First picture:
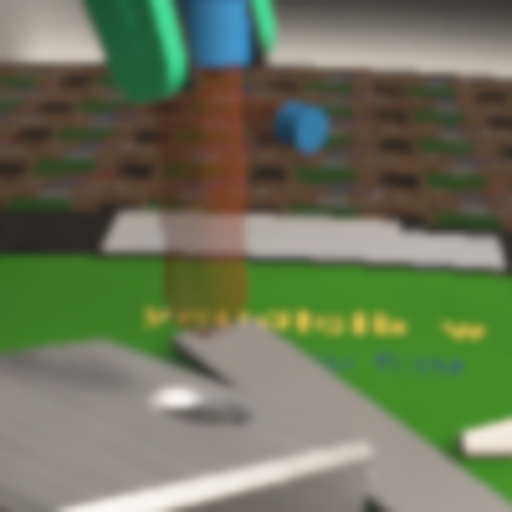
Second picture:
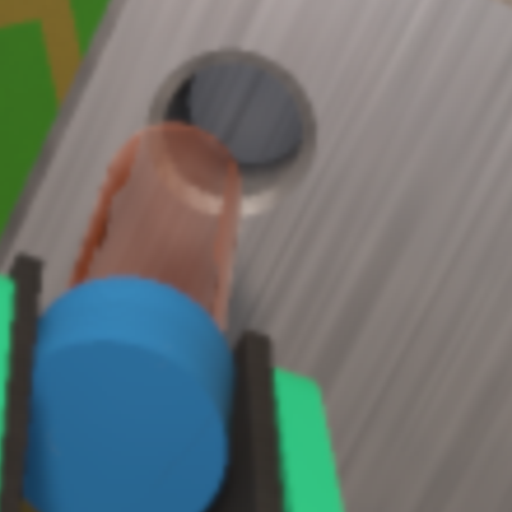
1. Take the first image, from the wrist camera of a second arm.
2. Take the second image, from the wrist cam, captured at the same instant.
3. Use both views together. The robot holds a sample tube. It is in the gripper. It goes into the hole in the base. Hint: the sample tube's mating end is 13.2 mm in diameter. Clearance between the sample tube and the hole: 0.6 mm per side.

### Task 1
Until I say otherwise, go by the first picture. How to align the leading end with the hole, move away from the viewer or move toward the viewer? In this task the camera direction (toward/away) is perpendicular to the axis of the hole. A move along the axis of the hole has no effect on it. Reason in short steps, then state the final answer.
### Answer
Leading end at [206, 335], hole at [200, 407]
Gap along the axis ≈ 11.3 mm
Pushed straight in, it lands at [195, 400]
Its miss has a component of 7.0 px away from the viewer
Scale that way ≈ 1.65 px/mm
Offset = 7.0 / 1.65 = 4.2 mm
=> Toward
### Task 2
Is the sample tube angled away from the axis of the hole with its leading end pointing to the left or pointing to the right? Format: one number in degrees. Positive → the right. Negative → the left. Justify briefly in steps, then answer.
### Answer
Leading end at [206, 335]
50 mm back along its center line: [197, 32]
If it were straight, that would be at [256, 36]
The difference has a component of 58.8 px to the left
At about 6.33 px/mm, that's 58.8 / 6.33 = 9.3 mm
Its tail end leans asin(9.3 / 50) = 11° that way, so its leading end points to the right
=> 11
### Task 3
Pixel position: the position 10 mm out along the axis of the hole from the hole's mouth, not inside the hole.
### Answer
[210, 349]
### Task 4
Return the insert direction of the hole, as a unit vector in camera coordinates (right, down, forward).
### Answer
[-0.16, 0.91, 0.38]
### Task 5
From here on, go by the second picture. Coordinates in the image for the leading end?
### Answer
[178, 169]
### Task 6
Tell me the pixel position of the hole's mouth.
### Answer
[230, 133]
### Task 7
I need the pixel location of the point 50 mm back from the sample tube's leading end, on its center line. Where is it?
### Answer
[120, 406]
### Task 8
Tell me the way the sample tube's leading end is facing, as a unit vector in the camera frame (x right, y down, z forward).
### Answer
[0.22, -0.31, 0.93]
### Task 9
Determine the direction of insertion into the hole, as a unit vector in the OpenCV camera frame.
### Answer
[0.27, -0.13, 0.95]
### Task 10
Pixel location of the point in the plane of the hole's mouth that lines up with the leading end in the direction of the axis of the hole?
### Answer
[192, 150]
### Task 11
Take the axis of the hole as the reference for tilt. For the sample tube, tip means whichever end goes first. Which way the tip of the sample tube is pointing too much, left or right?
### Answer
It points too much to the left.
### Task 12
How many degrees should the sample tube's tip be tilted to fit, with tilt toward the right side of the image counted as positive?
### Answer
3°
